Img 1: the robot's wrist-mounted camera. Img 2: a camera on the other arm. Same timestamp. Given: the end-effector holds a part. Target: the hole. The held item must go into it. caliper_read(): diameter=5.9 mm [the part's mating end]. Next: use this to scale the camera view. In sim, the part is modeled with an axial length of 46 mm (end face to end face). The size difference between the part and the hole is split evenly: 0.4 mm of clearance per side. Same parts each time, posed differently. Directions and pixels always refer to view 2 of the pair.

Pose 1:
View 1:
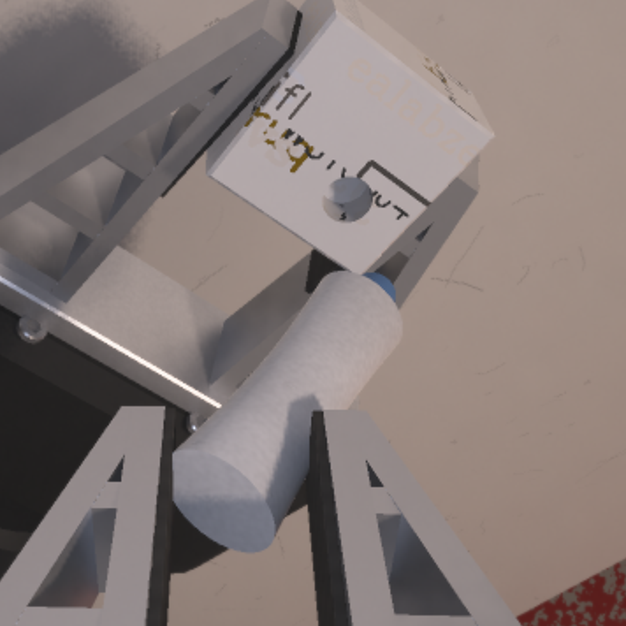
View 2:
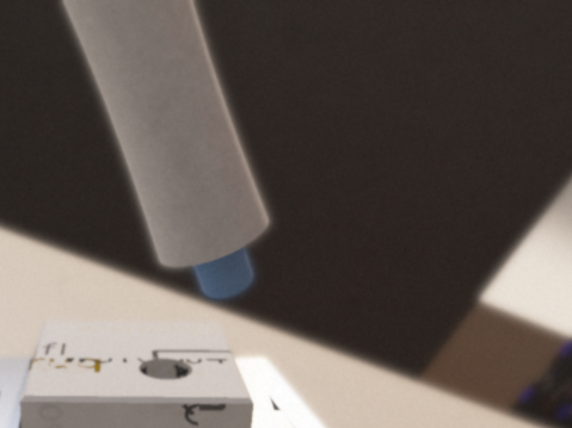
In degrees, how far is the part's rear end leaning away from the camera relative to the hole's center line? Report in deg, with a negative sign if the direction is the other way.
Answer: -15

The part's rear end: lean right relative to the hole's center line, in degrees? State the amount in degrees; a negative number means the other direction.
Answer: -21

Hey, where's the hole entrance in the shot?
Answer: [165, 368]

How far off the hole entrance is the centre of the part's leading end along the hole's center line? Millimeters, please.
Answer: 12.2 mm

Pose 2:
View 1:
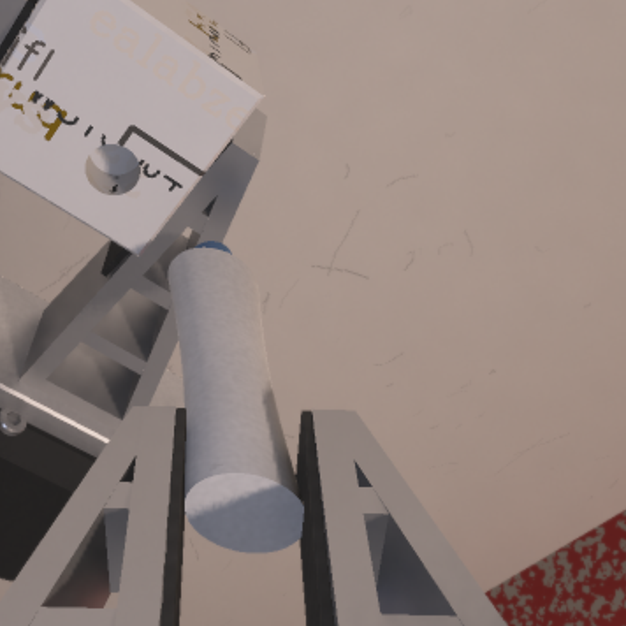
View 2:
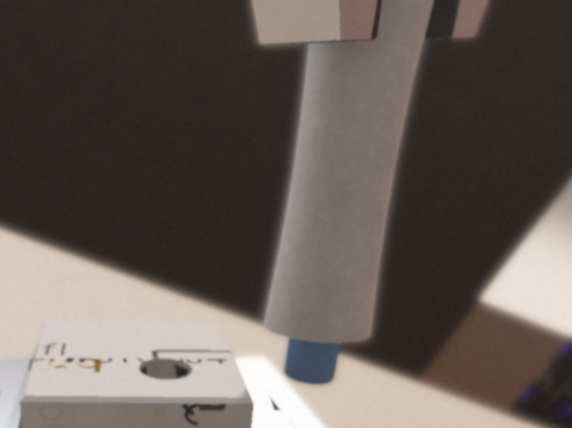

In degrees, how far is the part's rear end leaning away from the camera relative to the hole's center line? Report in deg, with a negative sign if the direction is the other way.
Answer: 2

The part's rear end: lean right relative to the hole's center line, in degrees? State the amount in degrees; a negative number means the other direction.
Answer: 2

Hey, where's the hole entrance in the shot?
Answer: [165, 368]

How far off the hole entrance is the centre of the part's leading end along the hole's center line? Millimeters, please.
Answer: 0.5 mm

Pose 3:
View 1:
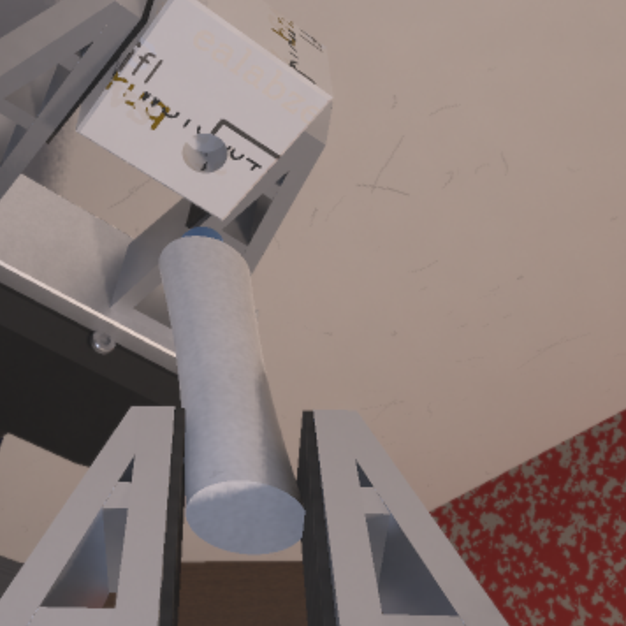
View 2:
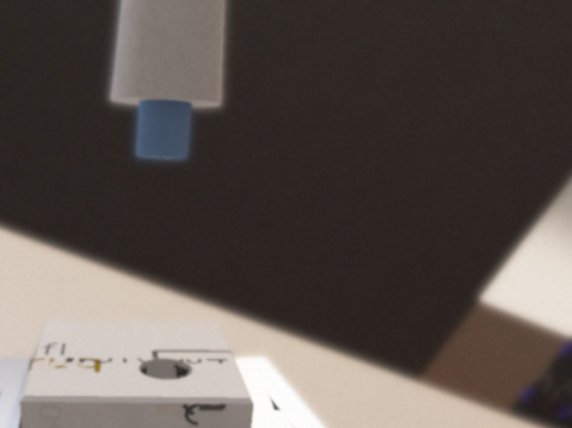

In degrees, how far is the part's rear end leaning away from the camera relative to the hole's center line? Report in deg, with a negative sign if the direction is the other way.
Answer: 8

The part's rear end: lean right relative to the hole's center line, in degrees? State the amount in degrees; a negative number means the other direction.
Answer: 2

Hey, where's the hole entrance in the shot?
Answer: [165, 368]

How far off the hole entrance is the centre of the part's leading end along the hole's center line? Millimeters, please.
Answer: 25.3 mm

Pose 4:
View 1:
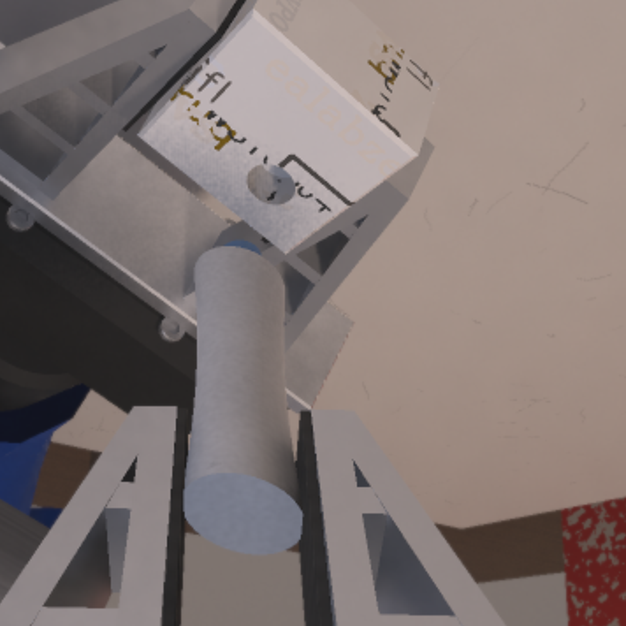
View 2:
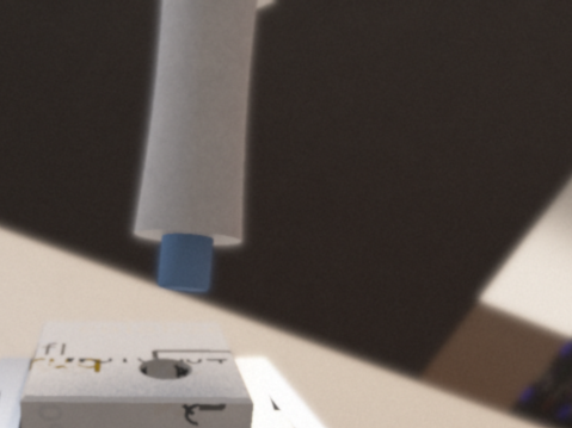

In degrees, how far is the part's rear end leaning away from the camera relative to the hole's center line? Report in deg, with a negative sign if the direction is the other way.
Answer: 22

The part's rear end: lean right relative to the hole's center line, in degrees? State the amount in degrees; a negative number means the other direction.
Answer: 3

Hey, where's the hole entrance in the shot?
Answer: [165, 368]

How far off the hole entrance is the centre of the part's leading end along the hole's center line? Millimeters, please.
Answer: 11.4 mm

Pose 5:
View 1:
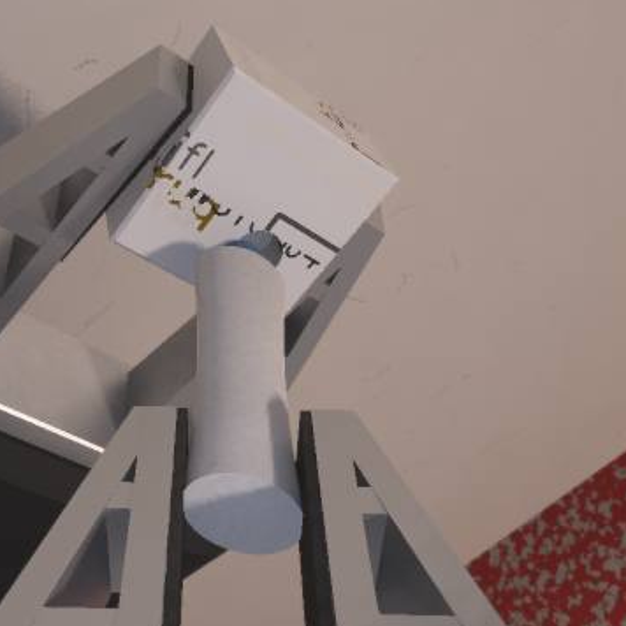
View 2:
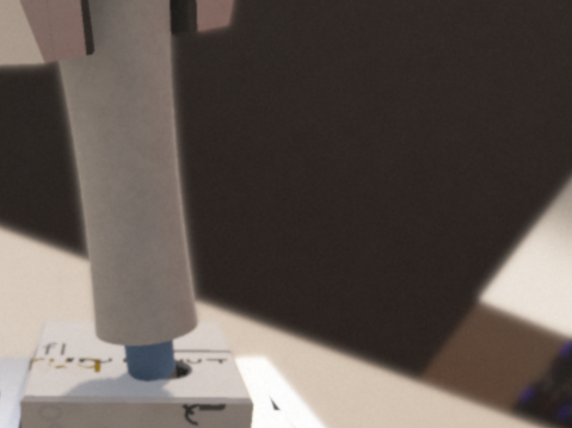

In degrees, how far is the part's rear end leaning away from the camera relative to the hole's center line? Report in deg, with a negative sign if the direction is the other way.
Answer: -6

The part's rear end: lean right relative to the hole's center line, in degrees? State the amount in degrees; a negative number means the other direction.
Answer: -7

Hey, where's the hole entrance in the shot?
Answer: [165, 368]

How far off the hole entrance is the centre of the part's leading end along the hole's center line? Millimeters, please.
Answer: 0.6 mm

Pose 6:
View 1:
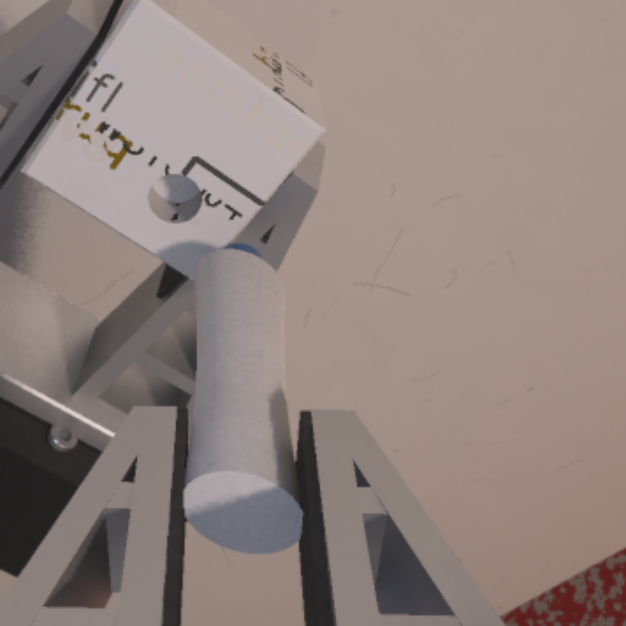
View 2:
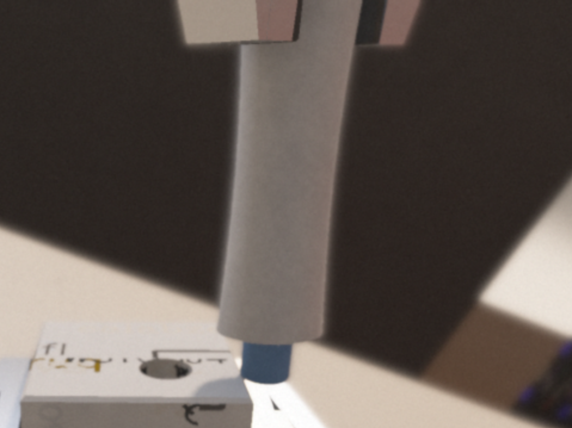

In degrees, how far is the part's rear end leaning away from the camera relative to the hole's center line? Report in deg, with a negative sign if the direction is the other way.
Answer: 0

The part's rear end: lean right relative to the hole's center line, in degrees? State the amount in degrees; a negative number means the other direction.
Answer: 0

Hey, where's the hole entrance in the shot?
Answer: [165, 368]

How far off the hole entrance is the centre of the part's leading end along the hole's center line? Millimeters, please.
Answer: 0.2 mm
